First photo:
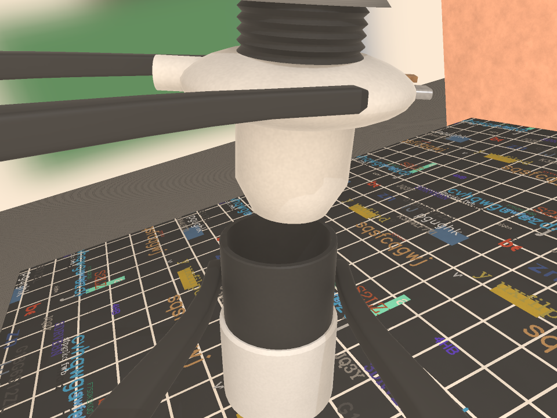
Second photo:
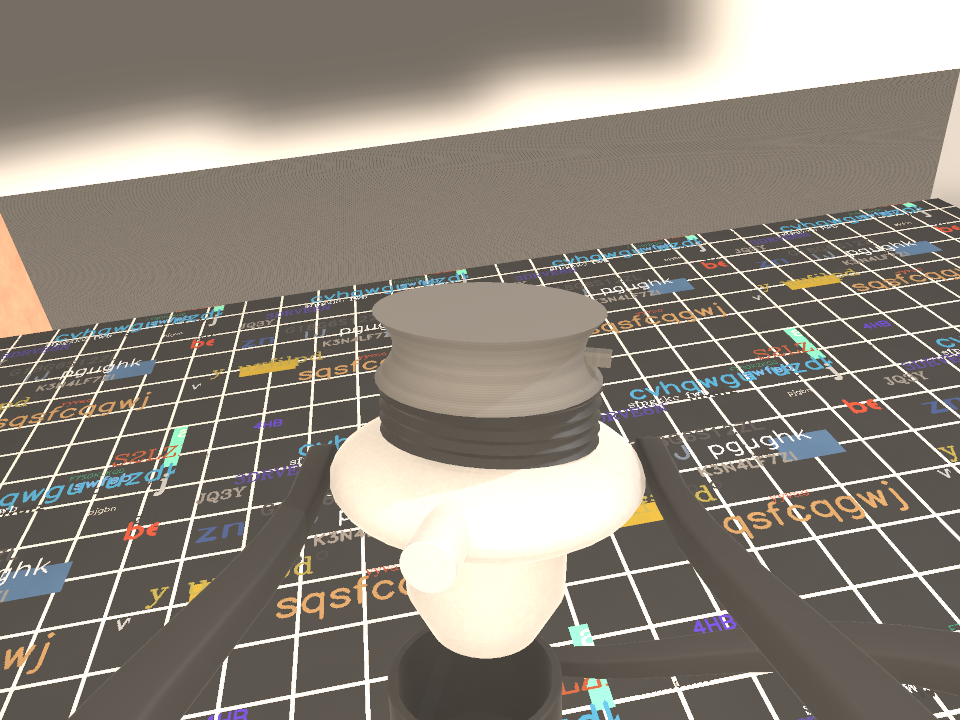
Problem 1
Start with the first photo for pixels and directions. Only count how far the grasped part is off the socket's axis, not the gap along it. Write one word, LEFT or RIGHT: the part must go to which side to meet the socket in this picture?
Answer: LEFT
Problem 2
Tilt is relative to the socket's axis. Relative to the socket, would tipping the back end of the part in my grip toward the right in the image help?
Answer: No
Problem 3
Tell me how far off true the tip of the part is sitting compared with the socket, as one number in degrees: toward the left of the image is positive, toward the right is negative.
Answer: 3°
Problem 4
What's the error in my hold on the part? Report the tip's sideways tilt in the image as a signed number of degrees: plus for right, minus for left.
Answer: -3°
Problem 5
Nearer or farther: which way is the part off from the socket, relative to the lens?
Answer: Nearer
